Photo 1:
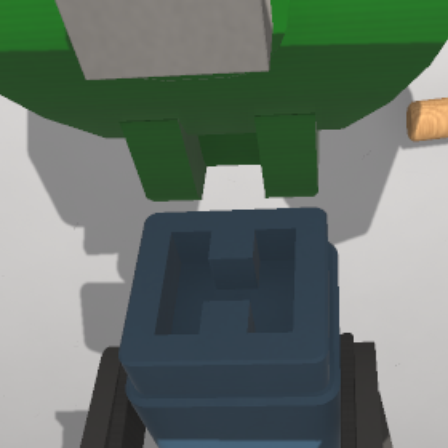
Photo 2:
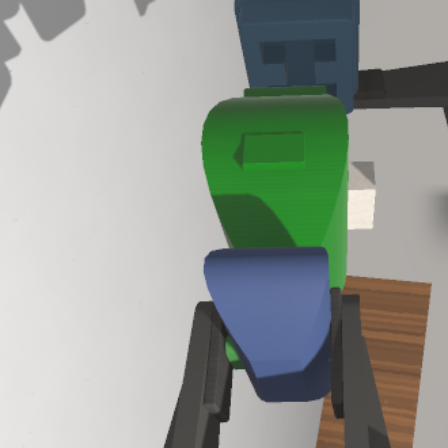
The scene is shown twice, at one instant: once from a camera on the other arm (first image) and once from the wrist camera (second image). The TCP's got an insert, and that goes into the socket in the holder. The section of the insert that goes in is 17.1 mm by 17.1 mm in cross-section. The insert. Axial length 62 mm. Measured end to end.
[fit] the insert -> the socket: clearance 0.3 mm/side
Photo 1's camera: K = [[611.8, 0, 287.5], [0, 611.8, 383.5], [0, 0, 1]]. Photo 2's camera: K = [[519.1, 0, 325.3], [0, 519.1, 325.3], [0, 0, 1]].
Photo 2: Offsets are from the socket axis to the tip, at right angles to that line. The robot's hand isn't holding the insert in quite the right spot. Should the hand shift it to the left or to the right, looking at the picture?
It should shift it to the right.
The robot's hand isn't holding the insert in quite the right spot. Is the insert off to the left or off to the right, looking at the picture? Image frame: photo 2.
It's off to the left.
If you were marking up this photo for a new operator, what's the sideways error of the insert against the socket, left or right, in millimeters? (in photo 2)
Left, 2.4 mm
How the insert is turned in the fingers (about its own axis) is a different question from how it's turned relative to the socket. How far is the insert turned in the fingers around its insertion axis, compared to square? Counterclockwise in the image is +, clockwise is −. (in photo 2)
-3°
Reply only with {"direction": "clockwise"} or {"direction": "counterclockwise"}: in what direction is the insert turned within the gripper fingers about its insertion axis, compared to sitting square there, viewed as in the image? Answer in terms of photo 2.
{"direction": "clockwise"}
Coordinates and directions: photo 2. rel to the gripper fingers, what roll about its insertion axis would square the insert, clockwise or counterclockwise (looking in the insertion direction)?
counterclockwise
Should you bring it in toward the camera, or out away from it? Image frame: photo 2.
Out away from it
